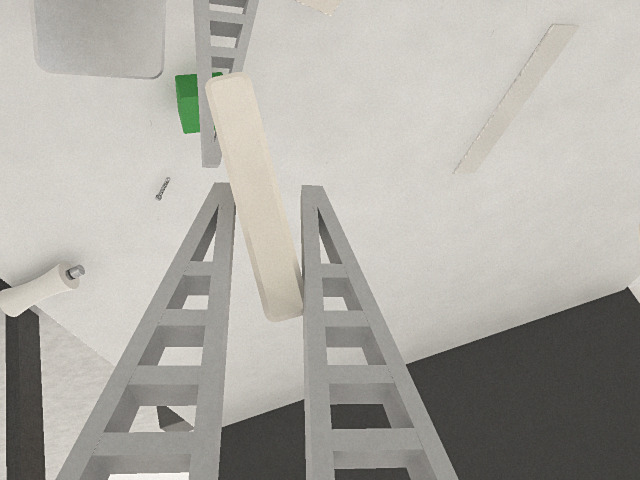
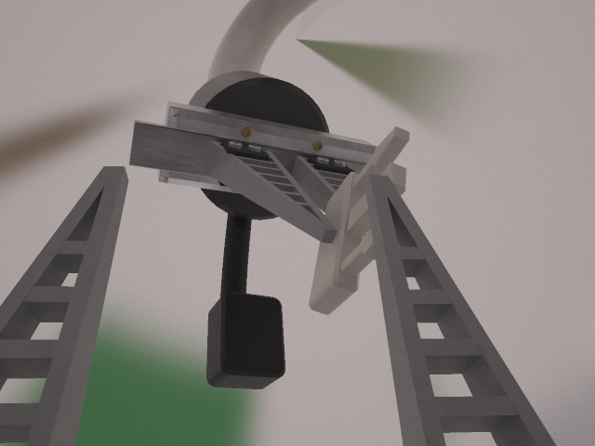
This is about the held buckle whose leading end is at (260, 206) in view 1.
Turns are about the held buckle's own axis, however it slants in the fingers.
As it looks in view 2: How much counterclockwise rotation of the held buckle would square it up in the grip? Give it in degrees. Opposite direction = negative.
16
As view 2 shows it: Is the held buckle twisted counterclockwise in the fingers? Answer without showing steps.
No
